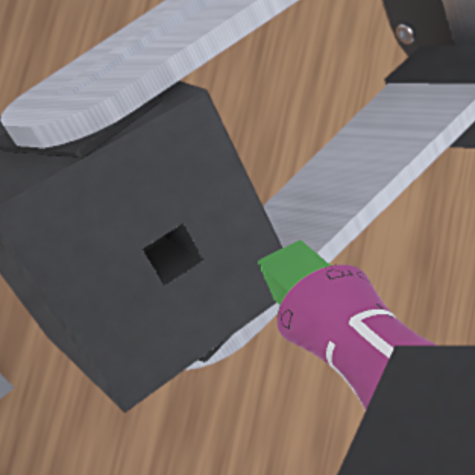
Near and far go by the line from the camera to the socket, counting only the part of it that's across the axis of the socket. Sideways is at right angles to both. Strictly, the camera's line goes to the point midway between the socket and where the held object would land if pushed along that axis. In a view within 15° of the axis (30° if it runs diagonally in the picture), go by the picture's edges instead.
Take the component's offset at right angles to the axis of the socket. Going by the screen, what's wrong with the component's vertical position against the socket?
It's high
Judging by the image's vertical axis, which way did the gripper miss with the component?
Up
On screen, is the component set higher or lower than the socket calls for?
higher
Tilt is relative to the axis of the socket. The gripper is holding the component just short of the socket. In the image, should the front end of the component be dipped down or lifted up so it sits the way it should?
down
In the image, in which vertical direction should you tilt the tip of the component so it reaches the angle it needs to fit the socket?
Down
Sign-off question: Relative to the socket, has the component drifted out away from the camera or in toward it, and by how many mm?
Out away from the camera, 3.4 mm
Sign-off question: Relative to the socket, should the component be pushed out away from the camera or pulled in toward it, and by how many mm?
In toward the camera, 3.4 mm
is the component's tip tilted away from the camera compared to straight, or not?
yes
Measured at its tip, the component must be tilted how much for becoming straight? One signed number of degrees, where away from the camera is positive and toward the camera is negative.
-5°
